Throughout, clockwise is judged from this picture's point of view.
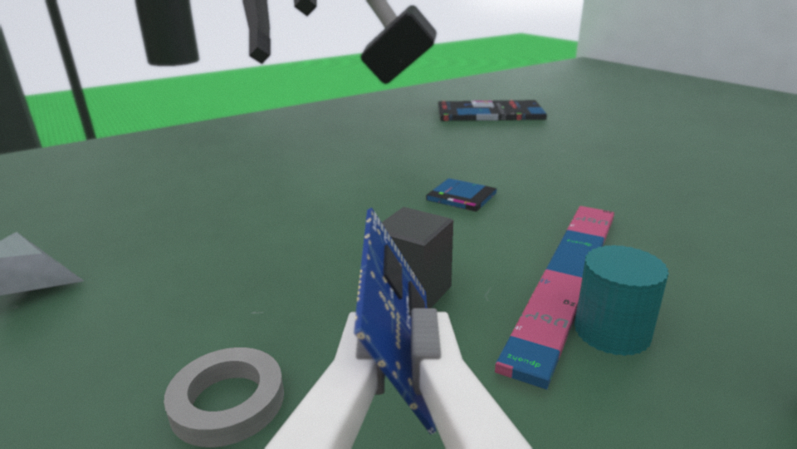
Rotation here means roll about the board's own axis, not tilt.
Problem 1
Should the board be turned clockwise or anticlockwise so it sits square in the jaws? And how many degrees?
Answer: Clockwise, 28.5 degrees
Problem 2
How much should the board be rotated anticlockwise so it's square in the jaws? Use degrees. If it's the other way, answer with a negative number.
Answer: -28.5
